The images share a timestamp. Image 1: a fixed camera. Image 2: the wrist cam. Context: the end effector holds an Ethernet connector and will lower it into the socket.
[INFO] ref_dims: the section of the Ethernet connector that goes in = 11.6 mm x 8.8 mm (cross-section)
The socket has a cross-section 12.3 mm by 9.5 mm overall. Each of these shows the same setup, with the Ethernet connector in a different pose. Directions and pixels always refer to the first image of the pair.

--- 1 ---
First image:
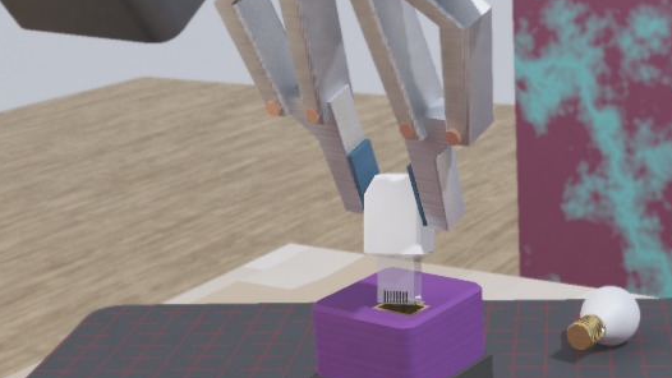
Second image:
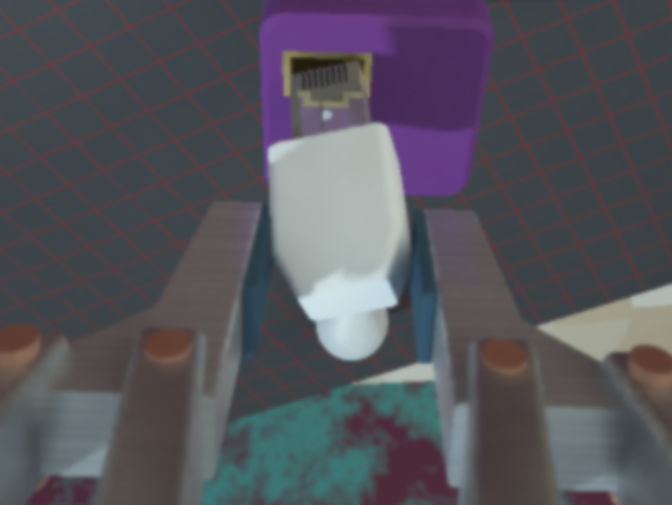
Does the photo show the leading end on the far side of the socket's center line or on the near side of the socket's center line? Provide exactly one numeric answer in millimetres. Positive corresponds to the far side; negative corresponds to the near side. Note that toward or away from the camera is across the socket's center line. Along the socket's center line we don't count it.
0.0
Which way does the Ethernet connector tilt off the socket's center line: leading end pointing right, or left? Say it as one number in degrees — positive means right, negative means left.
-3
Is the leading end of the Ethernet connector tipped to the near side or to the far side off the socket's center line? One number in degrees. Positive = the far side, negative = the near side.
-12
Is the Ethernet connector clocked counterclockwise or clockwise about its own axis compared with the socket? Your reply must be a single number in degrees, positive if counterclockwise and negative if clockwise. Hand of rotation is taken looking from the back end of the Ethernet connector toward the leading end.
+15
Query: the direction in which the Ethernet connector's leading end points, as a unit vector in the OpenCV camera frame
[0.00, 0.99, 0.12]

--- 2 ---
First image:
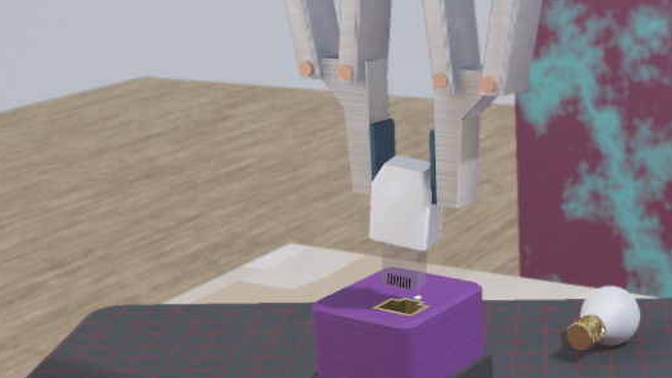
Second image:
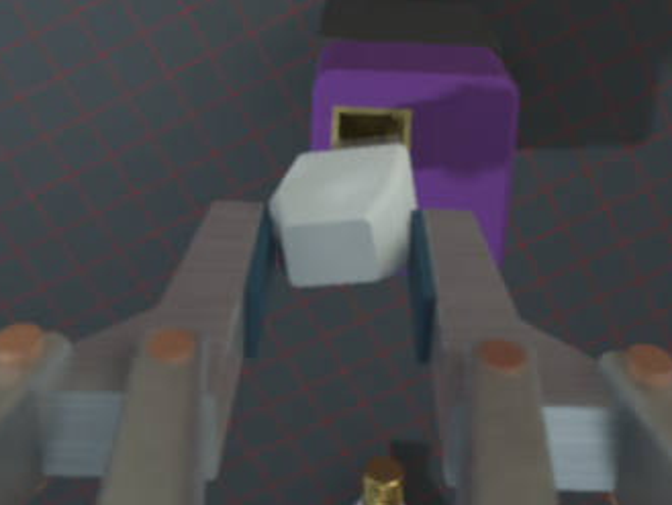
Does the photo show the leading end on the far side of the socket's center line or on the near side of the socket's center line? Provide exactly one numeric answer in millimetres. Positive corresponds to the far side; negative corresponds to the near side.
+1.1
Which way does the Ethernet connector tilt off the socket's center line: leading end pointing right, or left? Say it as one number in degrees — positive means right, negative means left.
-6
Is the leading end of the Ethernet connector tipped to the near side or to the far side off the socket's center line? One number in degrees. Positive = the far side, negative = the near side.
+7
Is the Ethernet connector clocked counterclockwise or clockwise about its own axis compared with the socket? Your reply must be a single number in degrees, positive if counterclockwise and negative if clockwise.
+12
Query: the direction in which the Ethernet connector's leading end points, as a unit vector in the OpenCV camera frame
[-0.08, 0.90, 0.43]

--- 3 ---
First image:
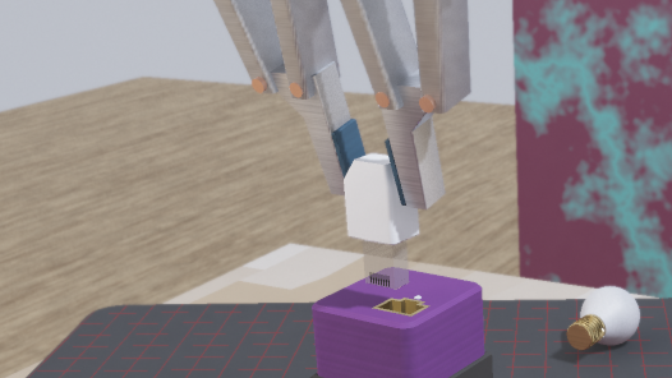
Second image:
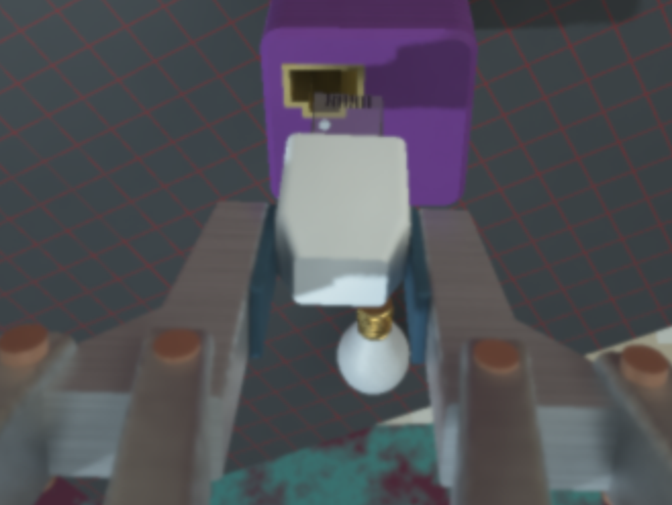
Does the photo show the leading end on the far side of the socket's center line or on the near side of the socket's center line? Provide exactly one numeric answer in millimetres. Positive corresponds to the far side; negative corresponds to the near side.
+2.9
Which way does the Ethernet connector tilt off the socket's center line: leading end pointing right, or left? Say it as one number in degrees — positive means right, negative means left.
0
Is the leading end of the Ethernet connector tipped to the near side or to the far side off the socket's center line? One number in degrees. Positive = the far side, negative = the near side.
0
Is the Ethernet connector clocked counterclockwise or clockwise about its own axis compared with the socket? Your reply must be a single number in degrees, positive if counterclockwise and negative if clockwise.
-2
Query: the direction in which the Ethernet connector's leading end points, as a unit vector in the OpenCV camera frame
[0.04, 0.94, 0.34]

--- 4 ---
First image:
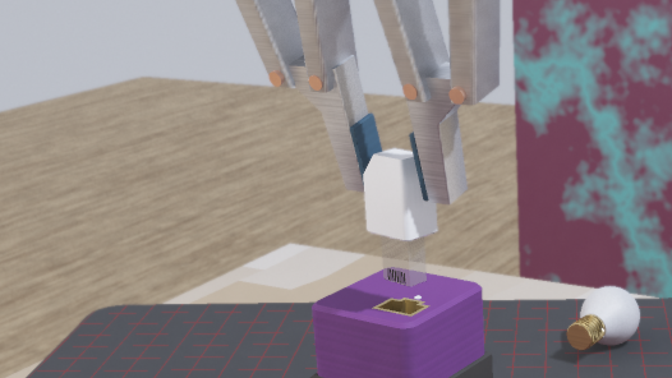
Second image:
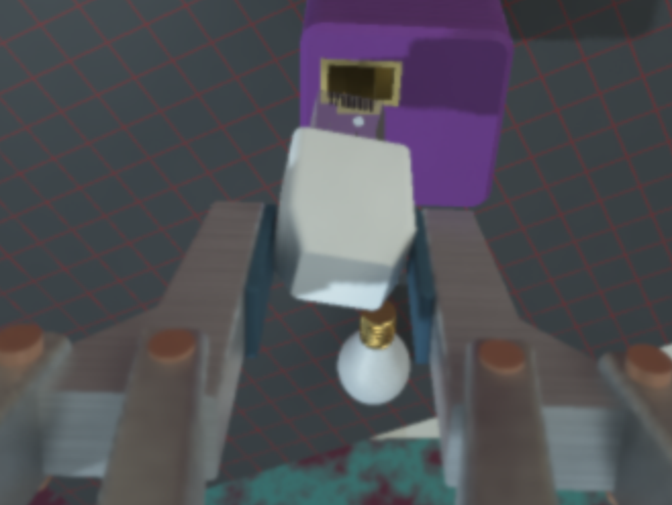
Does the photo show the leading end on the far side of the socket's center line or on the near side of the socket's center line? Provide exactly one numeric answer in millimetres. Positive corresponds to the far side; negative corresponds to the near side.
-1.3
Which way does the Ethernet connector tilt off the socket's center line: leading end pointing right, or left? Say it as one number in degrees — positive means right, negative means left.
0
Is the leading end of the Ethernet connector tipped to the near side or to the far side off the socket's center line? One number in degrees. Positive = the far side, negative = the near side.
-1
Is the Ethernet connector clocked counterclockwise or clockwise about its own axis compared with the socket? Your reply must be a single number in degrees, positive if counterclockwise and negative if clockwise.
-10
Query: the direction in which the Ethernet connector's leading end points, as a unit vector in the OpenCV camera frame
[0.03, 0.95, 0.32]

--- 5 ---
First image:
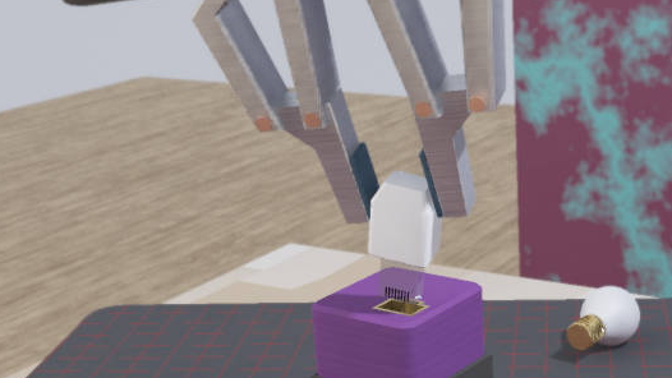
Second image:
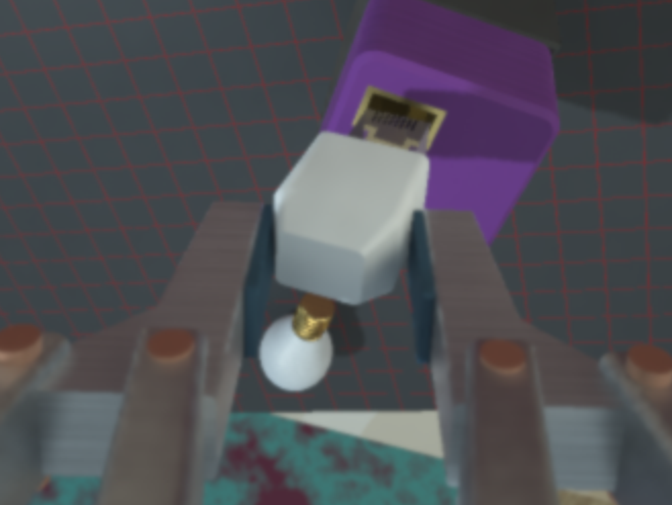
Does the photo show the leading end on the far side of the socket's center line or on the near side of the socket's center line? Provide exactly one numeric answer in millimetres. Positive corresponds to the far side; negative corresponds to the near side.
0.0
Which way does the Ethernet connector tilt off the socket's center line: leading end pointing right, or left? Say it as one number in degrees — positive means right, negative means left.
-7
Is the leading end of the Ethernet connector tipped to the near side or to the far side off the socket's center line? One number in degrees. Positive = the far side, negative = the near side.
+12
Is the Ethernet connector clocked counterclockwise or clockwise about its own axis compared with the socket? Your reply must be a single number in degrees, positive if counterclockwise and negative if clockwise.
+15
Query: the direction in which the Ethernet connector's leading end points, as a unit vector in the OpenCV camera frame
[-0.11, 0.85, 0.51]

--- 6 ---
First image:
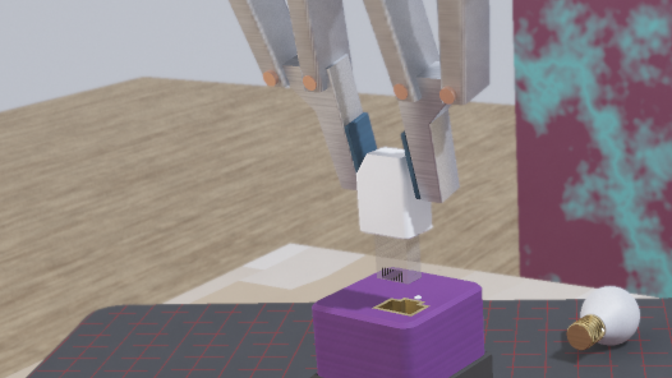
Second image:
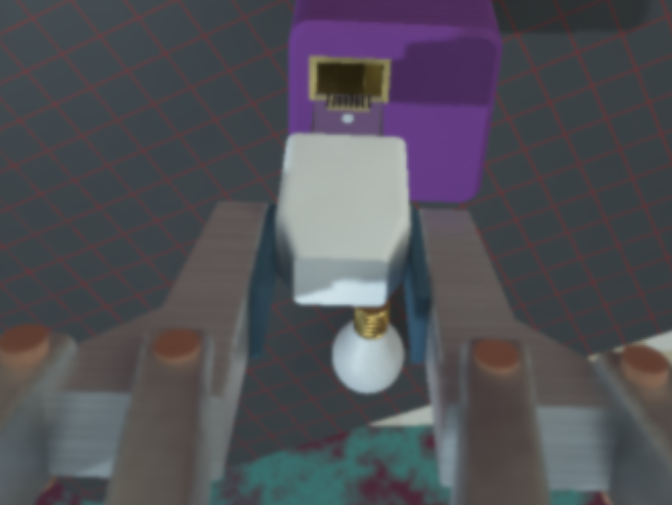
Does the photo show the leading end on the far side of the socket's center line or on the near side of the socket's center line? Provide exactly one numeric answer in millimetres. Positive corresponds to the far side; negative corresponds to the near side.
0.0
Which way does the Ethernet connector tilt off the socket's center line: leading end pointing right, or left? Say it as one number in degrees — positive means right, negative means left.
0
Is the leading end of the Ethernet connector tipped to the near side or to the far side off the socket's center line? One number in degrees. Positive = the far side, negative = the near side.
0
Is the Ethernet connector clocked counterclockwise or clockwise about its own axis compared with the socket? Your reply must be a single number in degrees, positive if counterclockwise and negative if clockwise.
0
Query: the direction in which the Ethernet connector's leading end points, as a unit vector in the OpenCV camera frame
[0.03, 0.94, 0.33]
